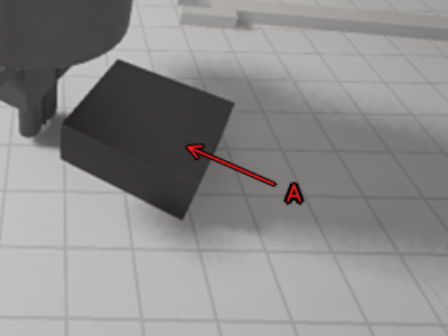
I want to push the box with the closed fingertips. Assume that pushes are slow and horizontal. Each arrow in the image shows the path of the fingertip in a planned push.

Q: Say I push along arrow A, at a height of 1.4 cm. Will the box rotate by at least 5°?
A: No.
